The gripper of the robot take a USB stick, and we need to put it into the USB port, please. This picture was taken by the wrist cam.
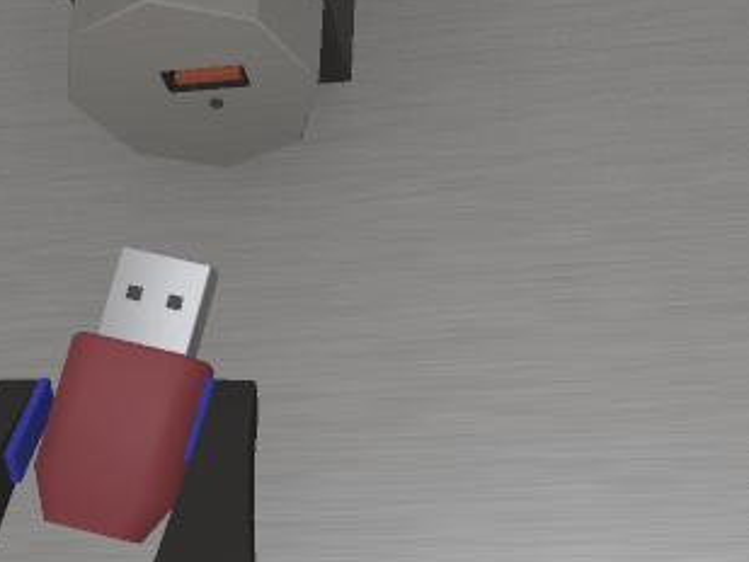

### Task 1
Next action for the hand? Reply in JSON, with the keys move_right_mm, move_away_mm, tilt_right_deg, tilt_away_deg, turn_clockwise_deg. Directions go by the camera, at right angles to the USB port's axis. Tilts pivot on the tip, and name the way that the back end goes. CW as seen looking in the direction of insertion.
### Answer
{"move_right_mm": 1.5, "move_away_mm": 2.7, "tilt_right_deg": 9, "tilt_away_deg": -20, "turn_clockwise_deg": -8}
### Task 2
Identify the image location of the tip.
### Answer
(171, 258)
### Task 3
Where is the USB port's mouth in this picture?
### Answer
(205, 78)
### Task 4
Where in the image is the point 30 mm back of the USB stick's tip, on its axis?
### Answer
(105, 489)
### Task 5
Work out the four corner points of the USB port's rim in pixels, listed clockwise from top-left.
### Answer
(159, 71), (242, 64), (251, 86), (169, 93)
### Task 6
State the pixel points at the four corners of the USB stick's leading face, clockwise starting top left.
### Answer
(121, 244), (212, 264), (220, 273), (132, 253)
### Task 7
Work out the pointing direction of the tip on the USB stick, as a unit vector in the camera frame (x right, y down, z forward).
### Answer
[0.24, -0.96, 0.17]
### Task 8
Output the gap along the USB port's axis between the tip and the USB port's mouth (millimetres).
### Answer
32 mm
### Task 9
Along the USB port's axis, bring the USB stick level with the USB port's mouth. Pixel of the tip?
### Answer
(196, 65)
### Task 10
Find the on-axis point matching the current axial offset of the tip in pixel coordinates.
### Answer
(182, 270)
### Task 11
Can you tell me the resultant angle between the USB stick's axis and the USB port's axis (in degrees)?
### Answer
22°
